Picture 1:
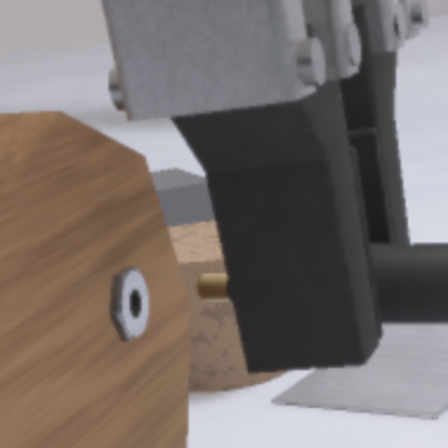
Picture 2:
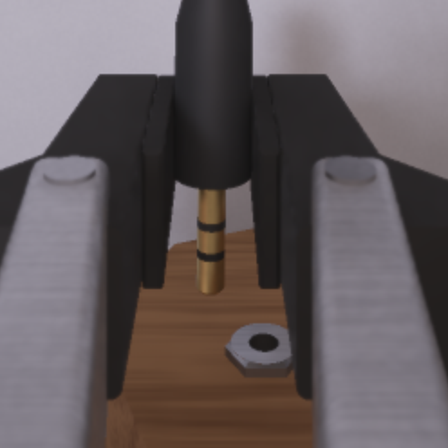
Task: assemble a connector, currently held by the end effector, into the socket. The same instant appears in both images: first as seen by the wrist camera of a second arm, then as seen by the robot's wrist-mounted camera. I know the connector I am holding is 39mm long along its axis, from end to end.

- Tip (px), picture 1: [200, 287]
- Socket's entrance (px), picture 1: [135, 303]
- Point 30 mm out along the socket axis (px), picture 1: [369, 300]
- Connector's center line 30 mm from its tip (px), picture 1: [430, 283]
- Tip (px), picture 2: [210, 290]
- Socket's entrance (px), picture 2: [263, 342]
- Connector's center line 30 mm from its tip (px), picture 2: [214, 43]
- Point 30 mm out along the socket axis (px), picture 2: [262, 93]
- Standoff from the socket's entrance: 6.3 mm
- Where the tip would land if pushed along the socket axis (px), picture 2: [210, 343]
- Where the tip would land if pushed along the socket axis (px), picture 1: [154, 288]
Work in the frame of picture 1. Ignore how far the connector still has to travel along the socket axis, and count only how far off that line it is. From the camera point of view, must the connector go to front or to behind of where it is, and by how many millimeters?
To front, 6.3 mm
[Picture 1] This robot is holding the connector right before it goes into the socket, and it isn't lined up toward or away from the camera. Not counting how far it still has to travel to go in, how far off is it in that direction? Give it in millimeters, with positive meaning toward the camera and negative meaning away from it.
-6.3 mm
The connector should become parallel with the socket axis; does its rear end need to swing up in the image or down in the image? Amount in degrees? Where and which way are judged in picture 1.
0.0 deg
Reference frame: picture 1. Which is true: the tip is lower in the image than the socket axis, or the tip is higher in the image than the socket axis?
Higher
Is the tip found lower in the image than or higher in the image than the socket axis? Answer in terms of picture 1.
Higher
